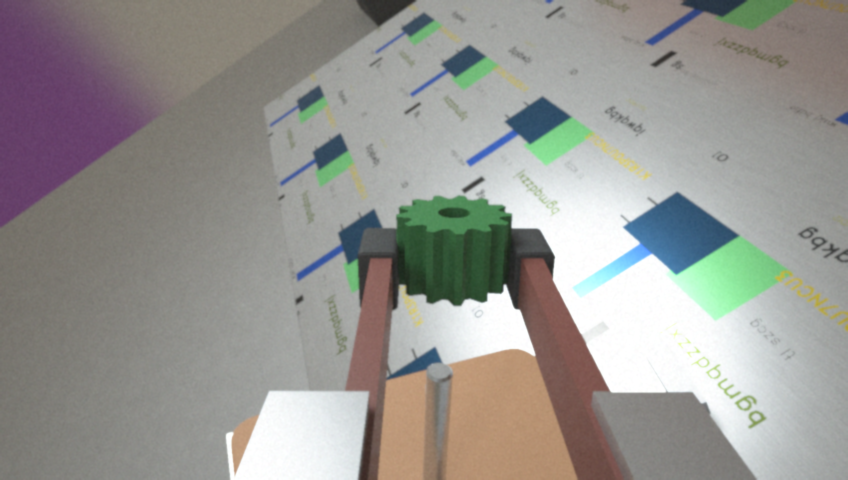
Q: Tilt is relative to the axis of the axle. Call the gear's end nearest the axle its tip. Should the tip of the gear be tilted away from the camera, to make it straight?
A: Yes
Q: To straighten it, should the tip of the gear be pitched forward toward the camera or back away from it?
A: The tip should be pitched back away from the camera.
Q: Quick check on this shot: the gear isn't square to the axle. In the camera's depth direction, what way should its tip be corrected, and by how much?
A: Away from the camera, 8°
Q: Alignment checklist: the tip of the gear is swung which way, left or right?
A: right
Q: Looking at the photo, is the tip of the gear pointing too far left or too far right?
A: It's pointing too far right.
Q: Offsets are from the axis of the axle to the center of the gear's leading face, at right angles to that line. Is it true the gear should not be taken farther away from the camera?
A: Yes
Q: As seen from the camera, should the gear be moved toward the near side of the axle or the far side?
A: near
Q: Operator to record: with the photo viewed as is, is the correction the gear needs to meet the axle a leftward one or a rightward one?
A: Leftward
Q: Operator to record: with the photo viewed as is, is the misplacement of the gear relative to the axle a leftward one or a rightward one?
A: Rightward
